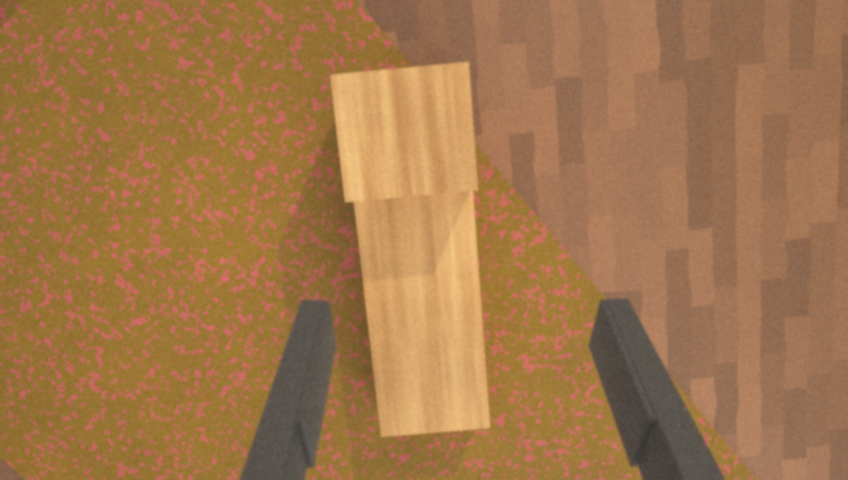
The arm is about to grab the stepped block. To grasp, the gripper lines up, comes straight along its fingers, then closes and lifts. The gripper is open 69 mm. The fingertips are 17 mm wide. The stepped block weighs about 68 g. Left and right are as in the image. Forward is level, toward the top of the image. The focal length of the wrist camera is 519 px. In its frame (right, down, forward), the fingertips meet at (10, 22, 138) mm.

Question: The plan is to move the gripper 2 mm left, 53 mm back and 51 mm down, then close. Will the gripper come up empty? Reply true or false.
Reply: false
